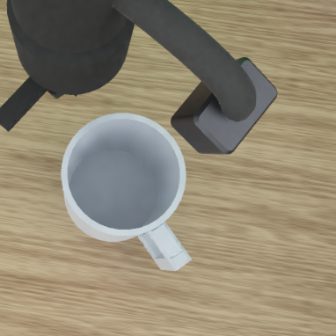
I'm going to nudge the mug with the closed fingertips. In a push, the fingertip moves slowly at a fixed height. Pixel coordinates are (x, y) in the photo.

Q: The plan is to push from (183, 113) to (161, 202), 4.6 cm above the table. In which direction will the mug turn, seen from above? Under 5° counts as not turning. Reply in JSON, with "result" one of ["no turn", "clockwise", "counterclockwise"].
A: {"result": "clockwise"}
